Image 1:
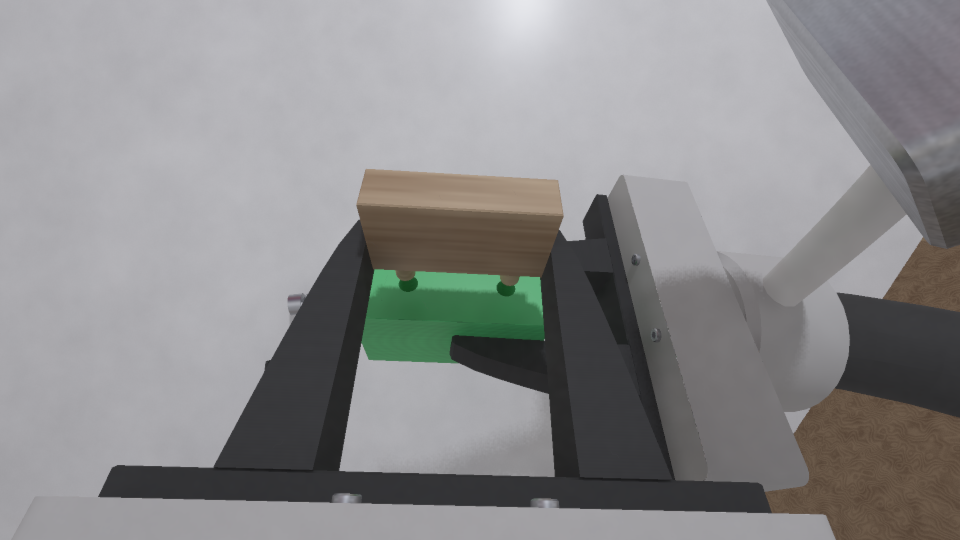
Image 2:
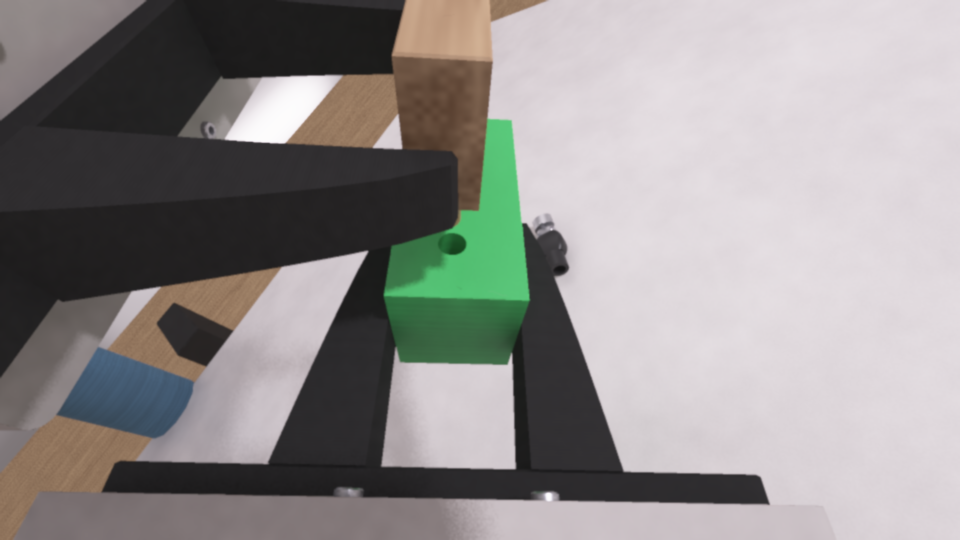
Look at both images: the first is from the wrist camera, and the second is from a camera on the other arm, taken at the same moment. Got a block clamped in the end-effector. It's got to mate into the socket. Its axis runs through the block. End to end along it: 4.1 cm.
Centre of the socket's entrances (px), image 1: x=457, y=285
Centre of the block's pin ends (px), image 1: x=457, y=276
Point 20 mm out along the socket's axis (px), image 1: x=458, y=253
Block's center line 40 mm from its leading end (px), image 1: x=461, y=194
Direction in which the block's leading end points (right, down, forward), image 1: [-0.06, 0.58, 0.82]
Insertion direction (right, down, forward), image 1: [-0.06, 0.58, 0.81]
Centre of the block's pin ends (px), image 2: x=449, y=167
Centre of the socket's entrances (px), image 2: x=454, y=193
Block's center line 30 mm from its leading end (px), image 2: x=449, y=48
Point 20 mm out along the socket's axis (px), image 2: x=456, y=131
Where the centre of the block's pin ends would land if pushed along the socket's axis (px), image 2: x=448, y=192
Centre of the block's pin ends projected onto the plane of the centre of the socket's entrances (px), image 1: x=457, y=289

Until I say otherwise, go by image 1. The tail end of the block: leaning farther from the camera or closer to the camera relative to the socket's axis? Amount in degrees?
0°

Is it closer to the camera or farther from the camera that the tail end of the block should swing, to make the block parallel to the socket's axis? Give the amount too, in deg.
0°

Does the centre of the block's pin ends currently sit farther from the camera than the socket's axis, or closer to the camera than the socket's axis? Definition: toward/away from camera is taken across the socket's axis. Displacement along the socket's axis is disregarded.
Closer

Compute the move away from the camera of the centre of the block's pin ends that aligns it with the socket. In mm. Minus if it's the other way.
1.6
